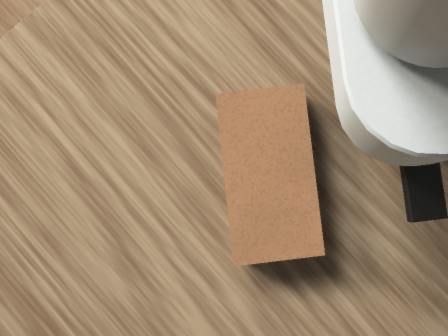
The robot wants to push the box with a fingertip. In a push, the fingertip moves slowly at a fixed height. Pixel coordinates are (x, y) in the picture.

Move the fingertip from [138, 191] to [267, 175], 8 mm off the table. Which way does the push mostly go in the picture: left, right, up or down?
right

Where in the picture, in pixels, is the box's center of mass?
[271, 174]

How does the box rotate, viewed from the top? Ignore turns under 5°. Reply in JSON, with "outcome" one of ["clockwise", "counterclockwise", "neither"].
{"outcome": "neither"}
